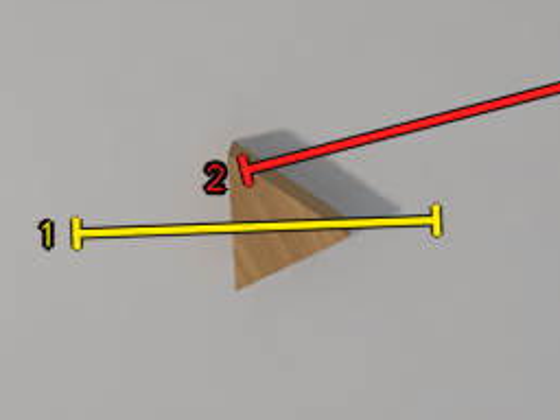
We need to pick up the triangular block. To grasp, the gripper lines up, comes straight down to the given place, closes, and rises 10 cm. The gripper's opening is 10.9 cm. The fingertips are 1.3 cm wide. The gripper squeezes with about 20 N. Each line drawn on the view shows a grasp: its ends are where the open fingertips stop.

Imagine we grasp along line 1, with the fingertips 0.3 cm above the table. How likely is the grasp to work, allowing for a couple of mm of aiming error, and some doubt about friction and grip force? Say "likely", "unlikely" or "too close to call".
likely
